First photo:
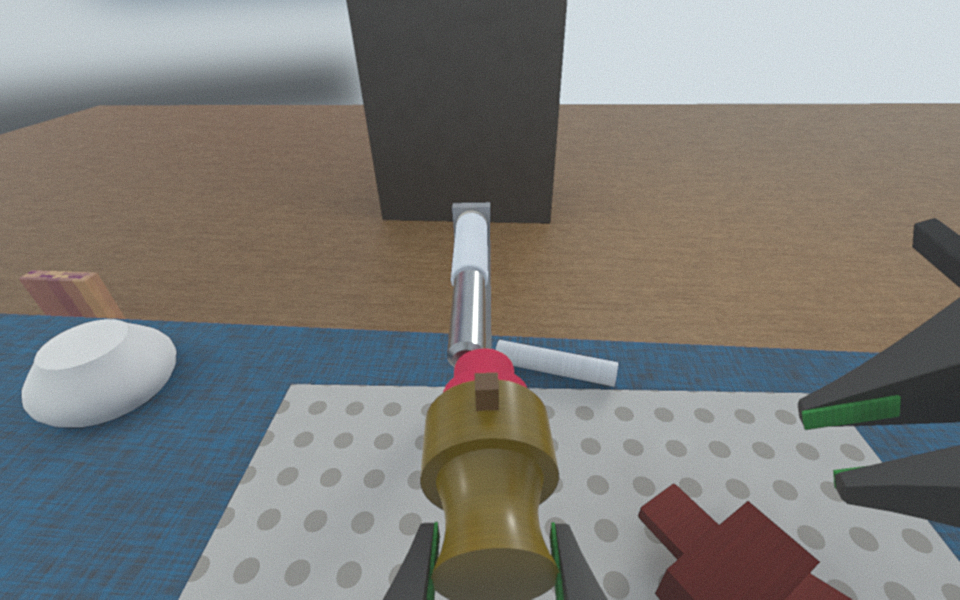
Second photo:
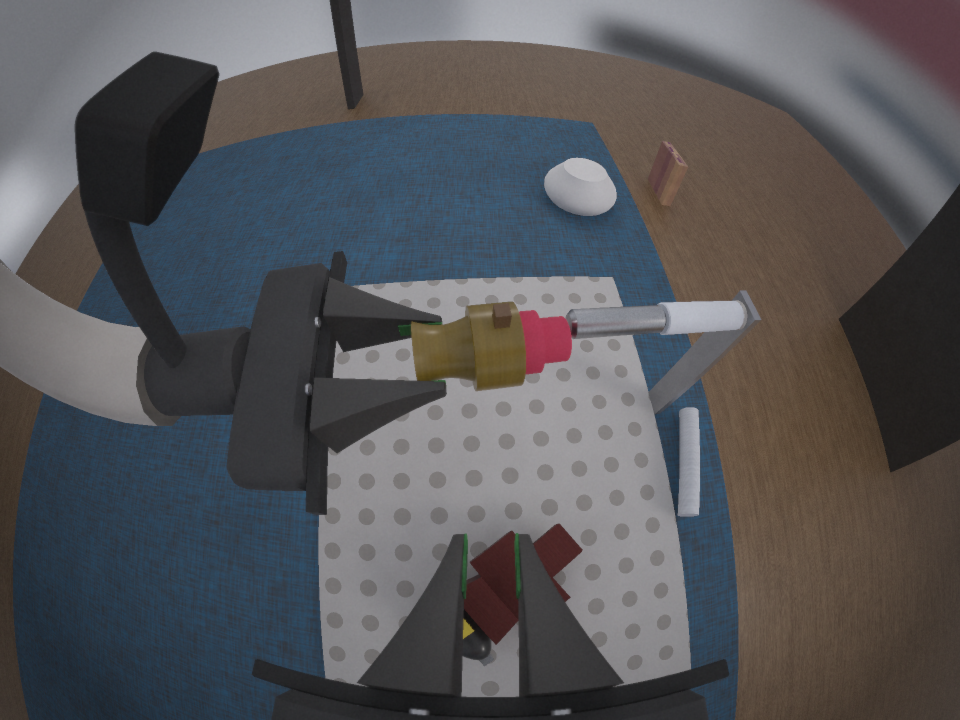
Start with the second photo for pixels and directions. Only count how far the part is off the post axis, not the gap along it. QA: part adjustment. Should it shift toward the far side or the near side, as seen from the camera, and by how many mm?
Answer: Far side, 2 mm
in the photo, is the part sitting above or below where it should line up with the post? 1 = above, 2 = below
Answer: 2
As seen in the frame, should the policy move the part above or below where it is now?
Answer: Above
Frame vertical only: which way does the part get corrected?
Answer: Toward the top
